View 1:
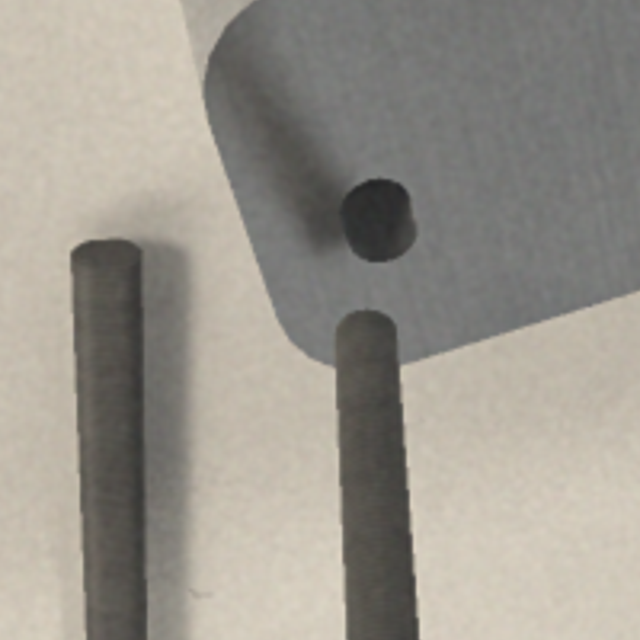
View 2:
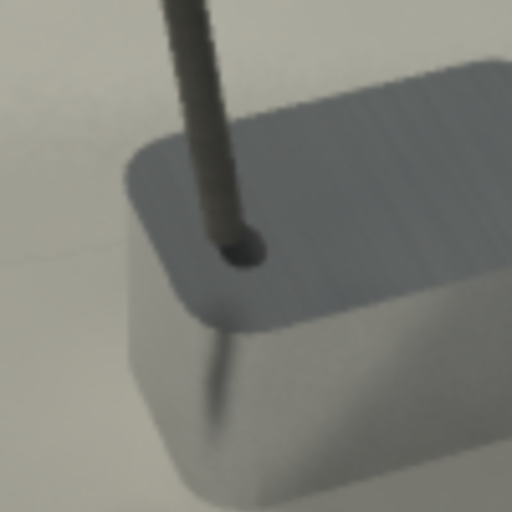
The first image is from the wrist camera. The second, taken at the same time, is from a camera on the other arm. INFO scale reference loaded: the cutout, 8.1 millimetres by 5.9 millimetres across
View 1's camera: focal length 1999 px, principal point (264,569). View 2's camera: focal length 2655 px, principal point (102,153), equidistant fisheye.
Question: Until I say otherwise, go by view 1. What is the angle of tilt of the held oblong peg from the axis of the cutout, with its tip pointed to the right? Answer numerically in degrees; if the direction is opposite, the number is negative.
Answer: 9
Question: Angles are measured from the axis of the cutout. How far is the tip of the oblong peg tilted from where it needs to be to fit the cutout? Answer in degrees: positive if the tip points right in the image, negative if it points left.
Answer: +9°
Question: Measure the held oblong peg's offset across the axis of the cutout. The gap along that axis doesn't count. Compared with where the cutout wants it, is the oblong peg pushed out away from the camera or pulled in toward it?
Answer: Pushed out
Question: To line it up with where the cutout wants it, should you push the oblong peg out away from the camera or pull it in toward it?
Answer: Pull in
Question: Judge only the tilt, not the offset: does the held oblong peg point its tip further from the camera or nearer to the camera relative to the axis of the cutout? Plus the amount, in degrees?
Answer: Nearer, 3 degrees
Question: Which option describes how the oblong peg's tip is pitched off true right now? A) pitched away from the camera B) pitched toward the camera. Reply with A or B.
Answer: B
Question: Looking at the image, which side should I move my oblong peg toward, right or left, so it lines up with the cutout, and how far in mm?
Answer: Right, 3.9 mm
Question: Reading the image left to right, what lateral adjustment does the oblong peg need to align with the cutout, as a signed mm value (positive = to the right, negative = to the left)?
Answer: +3.9 mm
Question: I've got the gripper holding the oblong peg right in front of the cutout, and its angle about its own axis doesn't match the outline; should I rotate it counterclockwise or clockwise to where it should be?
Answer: Rotate it 15° counterclockwise.
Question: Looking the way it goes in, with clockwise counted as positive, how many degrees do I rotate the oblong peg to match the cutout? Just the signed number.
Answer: -15
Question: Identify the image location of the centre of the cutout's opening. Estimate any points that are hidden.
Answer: (379,221)
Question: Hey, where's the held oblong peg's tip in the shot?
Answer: (365,340)
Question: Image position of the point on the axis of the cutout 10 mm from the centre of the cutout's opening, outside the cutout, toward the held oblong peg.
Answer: (402,290)
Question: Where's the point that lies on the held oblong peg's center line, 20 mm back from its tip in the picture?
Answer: (375,520)
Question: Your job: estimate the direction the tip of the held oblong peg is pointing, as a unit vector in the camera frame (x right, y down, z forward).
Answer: [0.00, -0.73, 0.68]
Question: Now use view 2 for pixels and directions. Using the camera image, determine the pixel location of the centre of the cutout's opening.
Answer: (241,246)
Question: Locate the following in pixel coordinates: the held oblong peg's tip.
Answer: (225,226)
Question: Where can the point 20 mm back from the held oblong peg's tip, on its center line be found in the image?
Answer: (204,115)
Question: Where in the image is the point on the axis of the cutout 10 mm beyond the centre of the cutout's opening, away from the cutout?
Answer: (242,188)
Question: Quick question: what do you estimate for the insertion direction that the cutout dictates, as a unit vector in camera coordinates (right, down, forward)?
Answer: [0.02, 0.73, 0.68]
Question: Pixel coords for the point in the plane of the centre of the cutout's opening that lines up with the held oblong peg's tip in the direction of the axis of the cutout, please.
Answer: (224,277)
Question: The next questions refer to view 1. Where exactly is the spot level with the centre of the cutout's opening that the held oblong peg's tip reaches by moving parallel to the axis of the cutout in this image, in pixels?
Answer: (347,278)
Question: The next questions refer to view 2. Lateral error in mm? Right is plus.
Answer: -2.1 mm
